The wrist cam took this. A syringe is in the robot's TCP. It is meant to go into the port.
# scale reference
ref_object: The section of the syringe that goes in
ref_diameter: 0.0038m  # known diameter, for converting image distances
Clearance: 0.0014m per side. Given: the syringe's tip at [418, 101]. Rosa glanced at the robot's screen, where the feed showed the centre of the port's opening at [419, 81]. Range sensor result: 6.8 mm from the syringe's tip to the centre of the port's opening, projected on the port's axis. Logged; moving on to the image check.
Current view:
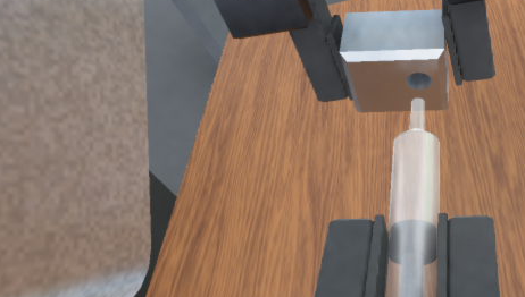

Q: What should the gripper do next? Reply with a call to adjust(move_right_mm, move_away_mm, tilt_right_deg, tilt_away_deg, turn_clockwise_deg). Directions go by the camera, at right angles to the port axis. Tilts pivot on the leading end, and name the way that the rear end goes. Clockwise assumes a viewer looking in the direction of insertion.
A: adjust(0.0, 0.0, 0, 0, 0)
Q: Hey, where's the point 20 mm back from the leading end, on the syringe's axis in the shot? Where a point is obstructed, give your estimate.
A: [415, 170]
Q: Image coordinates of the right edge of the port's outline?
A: [431, 81]
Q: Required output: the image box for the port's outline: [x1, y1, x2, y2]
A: [406, 72, 431, 89]
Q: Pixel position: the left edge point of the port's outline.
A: [406, 80]
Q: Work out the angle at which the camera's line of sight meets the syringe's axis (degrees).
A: 51.1
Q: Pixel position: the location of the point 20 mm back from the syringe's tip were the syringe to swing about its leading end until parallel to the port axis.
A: [415, 170]
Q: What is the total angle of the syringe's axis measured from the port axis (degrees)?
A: 0.0
